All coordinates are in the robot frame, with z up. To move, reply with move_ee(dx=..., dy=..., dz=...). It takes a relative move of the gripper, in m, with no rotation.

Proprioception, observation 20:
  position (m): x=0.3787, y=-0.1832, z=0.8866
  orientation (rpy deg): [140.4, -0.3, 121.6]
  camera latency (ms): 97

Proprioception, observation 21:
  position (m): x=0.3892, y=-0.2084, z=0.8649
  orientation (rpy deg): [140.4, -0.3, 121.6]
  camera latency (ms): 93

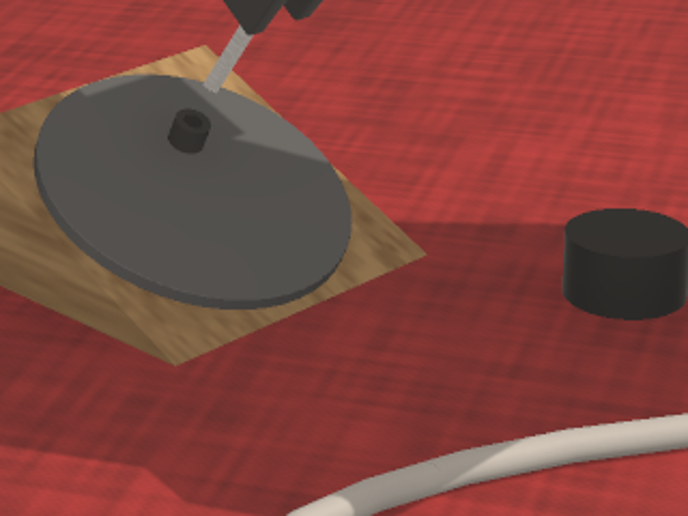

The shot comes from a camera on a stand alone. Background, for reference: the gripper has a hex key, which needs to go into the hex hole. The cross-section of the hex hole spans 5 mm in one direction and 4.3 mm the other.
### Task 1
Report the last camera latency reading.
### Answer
93 ms
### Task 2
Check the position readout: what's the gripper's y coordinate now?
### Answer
-0.2084 m
